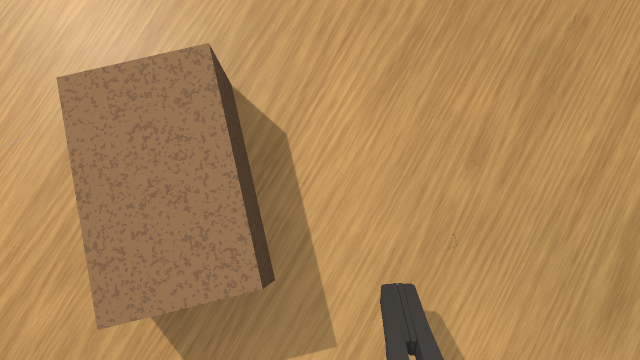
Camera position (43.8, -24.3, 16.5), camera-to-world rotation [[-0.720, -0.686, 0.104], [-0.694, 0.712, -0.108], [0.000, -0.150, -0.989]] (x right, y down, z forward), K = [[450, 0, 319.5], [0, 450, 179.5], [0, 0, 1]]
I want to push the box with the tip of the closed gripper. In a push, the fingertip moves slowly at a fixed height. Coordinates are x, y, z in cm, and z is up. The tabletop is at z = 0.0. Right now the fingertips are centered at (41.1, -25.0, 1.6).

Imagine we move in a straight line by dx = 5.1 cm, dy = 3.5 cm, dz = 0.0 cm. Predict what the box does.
It slides, and turns clockwise by about 25° (seen from above).
